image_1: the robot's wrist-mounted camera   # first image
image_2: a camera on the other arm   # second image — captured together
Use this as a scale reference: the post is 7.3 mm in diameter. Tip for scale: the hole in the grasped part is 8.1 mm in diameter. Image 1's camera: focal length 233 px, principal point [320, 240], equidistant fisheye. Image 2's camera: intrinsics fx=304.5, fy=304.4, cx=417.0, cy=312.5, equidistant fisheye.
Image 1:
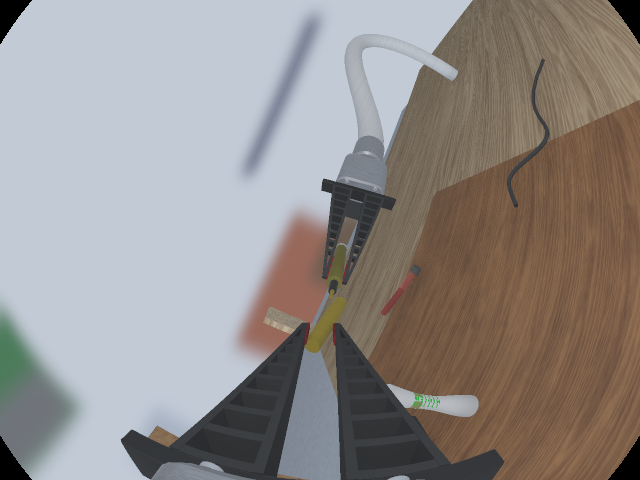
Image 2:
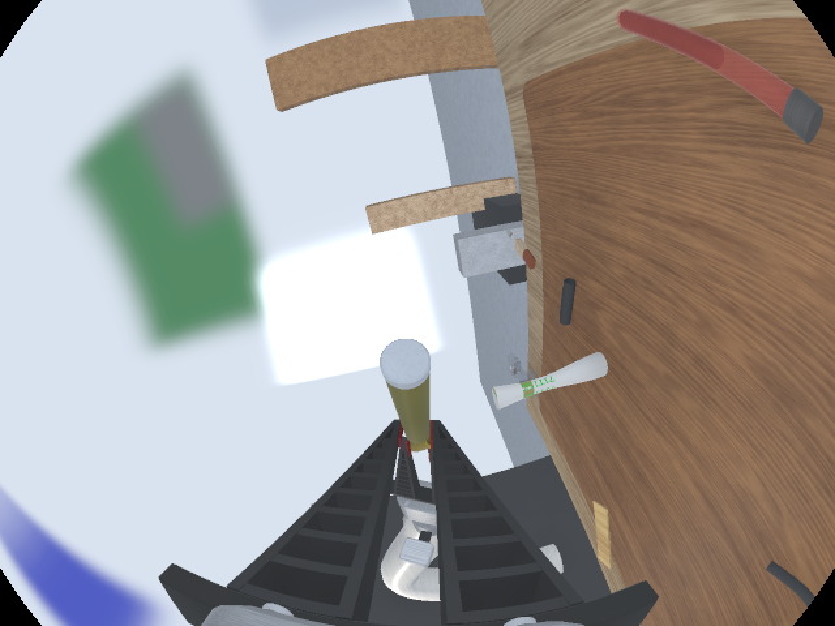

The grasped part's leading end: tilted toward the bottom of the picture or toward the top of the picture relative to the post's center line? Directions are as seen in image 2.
down
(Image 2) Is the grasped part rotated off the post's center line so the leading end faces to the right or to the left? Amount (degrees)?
right, 14 degrees
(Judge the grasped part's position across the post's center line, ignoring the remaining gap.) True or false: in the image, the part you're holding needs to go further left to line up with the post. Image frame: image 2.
True
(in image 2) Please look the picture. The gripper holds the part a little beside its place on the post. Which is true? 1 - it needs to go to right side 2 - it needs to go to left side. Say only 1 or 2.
2
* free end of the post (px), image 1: [331, 297]
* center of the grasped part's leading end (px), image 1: [340, 302]
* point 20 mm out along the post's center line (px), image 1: [327, 312]
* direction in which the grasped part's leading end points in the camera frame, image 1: [0.40, -0.30, 0.87]
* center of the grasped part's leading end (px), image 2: [432, 438]
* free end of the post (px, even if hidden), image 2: [419, 439]
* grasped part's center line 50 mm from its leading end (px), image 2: [415, 445]
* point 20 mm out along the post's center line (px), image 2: [420, 445]
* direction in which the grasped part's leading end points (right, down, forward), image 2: [0.20, -0.48, -0.85]
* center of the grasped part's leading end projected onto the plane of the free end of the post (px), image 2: [432, 438]
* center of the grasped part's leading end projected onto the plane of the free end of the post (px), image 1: [340, 301]
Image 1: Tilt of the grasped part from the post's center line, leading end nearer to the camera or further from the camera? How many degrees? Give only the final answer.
nearer, 3 degrees
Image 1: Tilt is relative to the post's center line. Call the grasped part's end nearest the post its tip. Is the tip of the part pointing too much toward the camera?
Yes
